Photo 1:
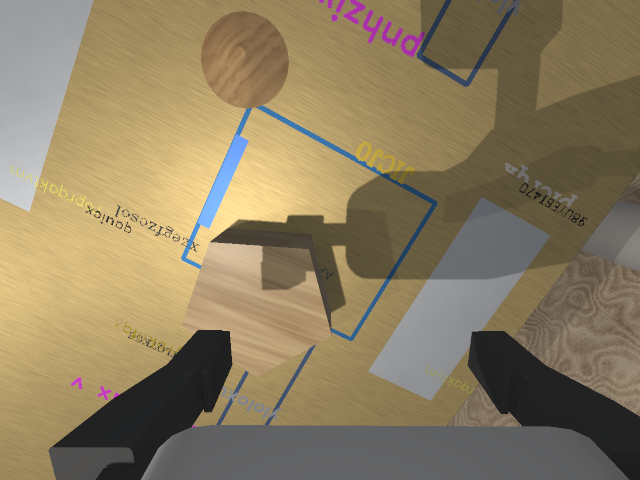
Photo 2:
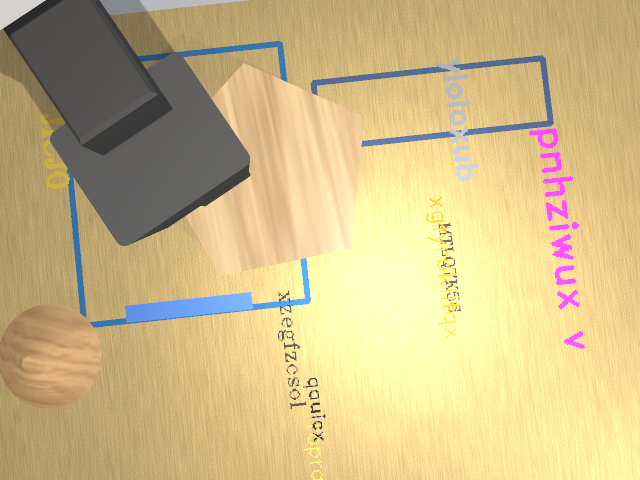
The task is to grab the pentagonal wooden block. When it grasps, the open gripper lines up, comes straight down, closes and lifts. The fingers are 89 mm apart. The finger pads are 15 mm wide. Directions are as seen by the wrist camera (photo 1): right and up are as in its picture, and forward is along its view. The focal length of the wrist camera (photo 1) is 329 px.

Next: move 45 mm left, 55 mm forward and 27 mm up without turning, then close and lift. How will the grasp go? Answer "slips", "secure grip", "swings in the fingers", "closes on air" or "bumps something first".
secure grip

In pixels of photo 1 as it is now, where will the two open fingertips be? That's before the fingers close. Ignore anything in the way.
[175, 264] and [339, 264]

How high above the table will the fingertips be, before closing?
29 mm

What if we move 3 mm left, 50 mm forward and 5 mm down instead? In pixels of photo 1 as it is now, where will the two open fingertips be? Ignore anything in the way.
[251, 326] and [421, 326]
